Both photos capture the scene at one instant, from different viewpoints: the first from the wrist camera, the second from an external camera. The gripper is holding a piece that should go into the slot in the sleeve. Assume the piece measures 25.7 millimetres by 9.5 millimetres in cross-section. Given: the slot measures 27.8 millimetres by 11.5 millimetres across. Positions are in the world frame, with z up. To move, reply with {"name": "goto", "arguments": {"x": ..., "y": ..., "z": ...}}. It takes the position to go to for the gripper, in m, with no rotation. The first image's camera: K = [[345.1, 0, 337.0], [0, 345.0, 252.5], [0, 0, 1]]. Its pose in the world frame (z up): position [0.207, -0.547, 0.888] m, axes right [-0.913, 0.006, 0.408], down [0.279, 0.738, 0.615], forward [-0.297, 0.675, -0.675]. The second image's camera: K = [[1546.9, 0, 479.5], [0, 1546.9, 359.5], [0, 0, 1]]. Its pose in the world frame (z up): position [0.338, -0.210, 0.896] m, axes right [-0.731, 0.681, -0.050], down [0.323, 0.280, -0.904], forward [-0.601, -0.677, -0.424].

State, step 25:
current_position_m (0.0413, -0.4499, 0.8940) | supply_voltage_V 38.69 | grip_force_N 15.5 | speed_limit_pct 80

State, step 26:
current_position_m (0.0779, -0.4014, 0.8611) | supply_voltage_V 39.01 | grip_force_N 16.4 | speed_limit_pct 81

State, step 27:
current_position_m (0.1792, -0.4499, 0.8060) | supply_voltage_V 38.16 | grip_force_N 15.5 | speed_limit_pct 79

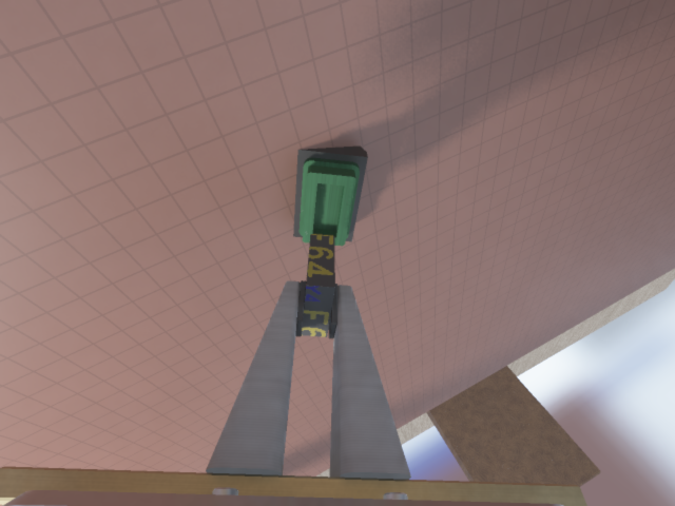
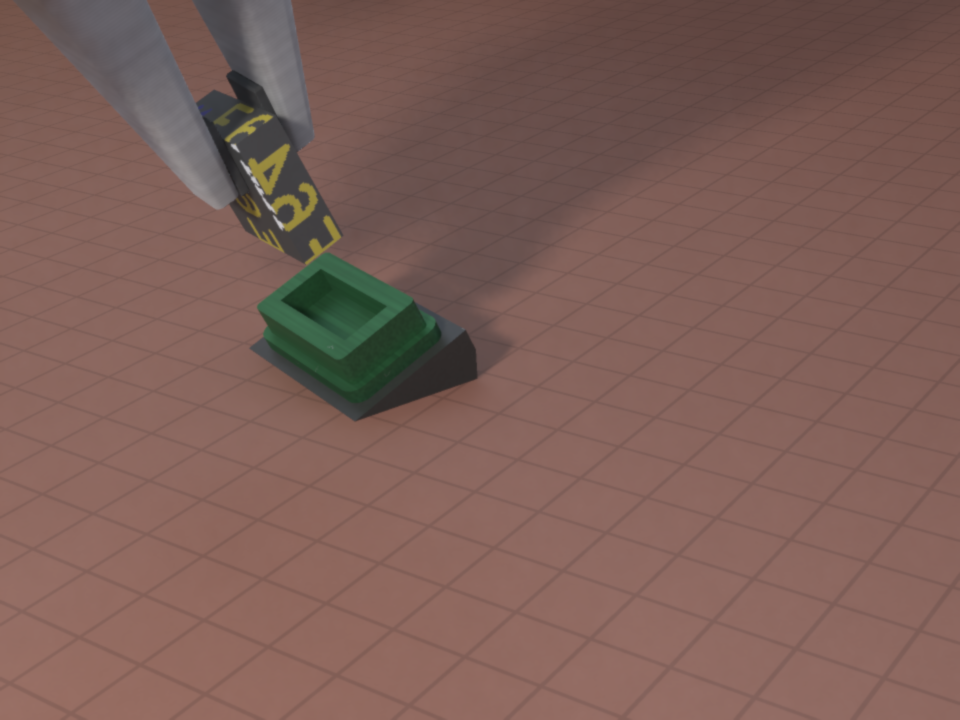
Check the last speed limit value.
79%
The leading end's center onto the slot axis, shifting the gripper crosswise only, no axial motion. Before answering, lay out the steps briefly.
Now at (0.1792, -0.4499, 0.8060)
Move by (-0.0033, -0.0080, 0.0009)
x: 0.1792 - 0.0033 = 0.1759
y: -0.4499 - 0.0080 = -0.4579
z: 0.8060 + 0.0009 = 0.8069
Answer: {"name": "goto", "arguments": {"x": 0.1759, "y": -0.4579, "z": 0.8069}}
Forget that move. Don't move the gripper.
{"name": "goto", "arguments": {"x": 0.1792, "y": -0.4499, "z": 0.8060}}
